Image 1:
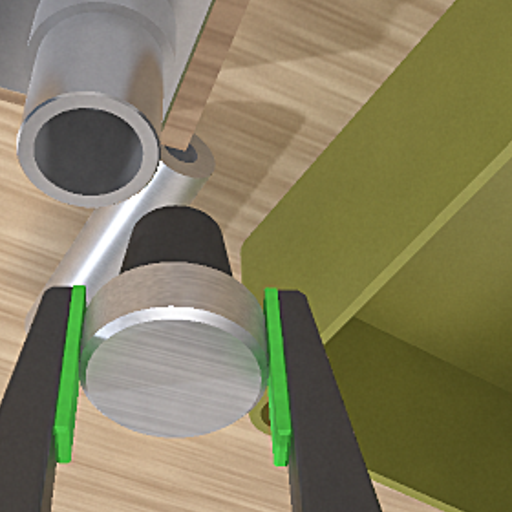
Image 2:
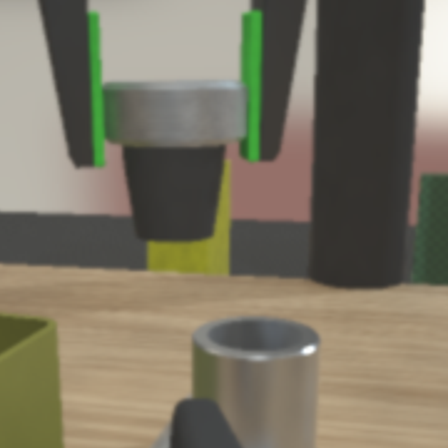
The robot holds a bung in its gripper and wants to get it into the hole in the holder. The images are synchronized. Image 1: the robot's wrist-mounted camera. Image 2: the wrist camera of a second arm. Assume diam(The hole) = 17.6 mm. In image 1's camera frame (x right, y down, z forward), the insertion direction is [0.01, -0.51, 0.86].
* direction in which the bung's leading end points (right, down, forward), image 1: [0.01, -0.53, 0.85]
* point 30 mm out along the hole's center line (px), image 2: x=259, y=166
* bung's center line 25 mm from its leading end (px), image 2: x=173, y=83

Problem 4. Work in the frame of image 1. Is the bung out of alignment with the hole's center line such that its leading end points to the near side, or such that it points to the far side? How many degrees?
near side, 1°

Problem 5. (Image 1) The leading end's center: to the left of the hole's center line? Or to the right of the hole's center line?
right

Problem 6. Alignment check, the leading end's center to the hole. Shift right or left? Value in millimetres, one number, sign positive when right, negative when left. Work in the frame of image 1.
-14
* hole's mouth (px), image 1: x=88, y=152
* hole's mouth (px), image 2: x=255, y=334
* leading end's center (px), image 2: x=174, y=235
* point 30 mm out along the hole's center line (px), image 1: x=69, y=288
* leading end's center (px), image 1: x=176, y=240
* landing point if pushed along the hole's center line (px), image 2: x=175, y=338
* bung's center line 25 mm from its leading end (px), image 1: x=173, y=379

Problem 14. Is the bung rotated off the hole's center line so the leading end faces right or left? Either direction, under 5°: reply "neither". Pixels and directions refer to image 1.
neither
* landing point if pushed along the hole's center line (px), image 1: x=178, y=161
